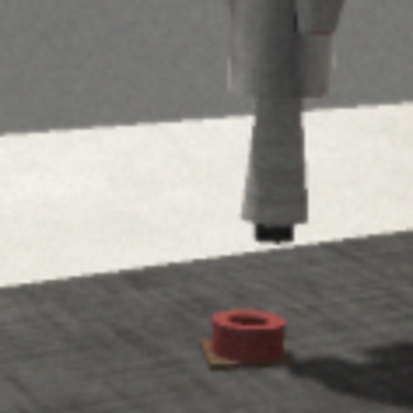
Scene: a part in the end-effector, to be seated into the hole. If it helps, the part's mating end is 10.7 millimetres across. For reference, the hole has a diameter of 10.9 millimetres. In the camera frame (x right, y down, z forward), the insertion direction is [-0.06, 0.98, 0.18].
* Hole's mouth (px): (249, 319)
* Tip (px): (273, 240)
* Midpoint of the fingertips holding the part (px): (278, 21)
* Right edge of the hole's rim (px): (269, 320)
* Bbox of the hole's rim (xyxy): [228, 314, 269, 325]
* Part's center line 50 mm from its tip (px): (281, 51)
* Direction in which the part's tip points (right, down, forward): [-0.04, 0.99, 0.14]
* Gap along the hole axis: 22 mm
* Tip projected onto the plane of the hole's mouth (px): (268, 321)
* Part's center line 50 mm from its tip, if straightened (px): (284, 52)

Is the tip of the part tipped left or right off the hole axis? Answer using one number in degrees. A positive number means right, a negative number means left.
1

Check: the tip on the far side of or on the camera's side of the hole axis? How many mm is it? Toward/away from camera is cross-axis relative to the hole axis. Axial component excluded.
Hard to tell from this view: probably between 5 mm to the camera's side and 10 mm to the far side. A closer look or another angle would help.

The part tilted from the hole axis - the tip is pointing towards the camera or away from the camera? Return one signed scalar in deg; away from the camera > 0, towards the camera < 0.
-2
